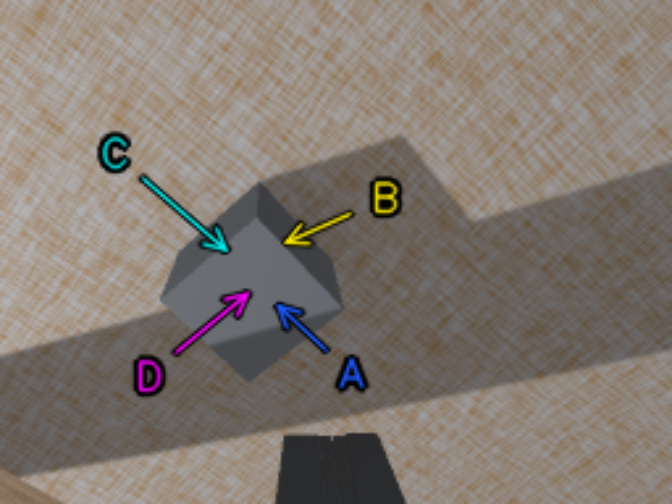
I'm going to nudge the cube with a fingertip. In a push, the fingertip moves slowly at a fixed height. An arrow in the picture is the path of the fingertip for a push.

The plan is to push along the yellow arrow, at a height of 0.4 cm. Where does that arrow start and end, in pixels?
From (350, 213) to (286, 242)

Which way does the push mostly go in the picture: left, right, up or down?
left

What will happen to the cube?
It slides along with almost no turn.
